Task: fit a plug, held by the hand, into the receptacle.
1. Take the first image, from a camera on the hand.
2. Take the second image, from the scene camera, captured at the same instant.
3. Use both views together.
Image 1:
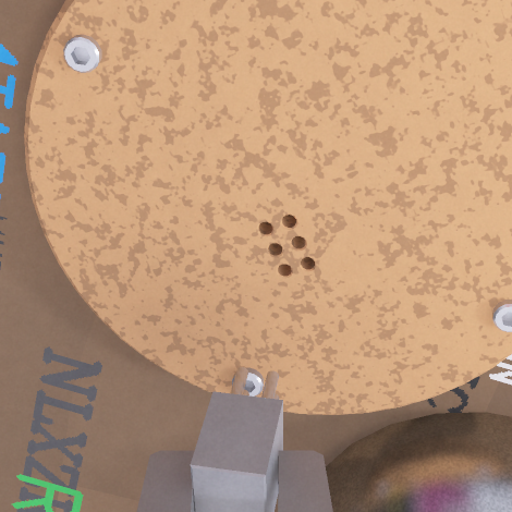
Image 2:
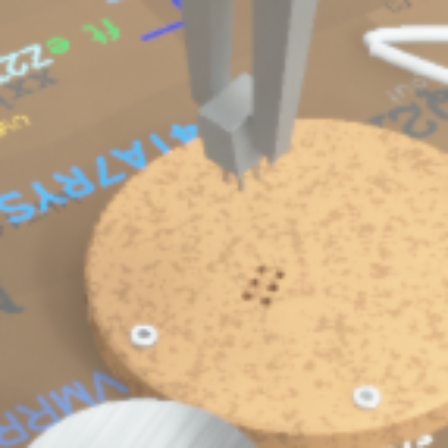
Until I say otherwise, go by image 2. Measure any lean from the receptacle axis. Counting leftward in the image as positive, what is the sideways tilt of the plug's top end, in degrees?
7°

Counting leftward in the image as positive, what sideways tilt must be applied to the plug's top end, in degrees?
-7°

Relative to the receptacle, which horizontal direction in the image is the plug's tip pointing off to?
Right

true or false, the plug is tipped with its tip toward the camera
false

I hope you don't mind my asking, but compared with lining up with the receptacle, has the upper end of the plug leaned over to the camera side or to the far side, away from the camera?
Camera side

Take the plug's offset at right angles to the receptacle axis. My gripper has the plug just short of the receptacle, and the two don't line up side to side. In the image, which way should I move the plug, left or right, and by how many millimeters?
Right, 3.4 mm

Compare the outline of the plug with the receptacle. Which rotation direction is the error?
Clockwise

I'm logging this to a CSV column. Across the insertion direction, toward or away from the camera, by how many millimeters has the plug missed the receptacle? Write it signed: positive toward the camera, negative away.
4.0
